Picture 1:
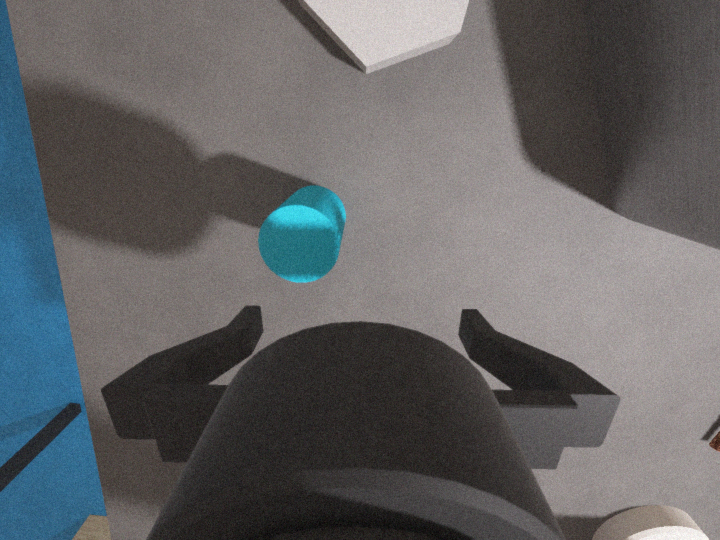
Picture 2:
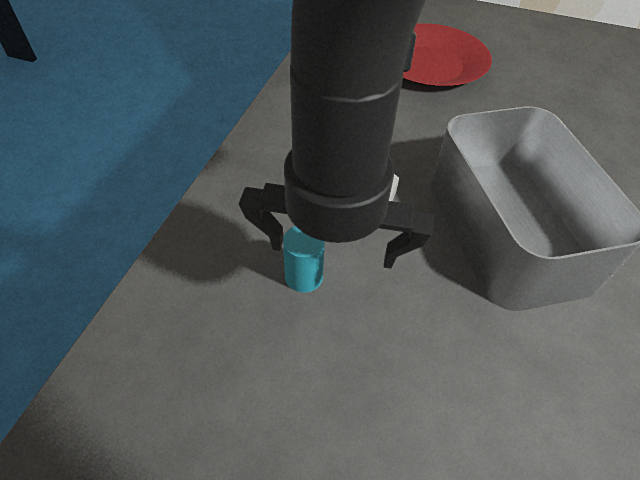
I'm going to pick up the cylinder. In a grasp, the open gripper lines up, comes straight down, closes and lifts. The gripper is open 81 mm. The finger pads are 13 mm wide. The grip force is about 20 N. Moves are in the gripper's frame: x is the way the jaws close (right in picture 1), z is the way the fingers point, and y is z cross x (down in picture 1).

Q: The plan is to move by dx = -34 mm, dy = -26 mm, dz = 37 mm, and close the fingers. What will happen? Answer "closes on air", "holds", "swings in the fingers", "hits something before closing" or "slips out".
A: holds
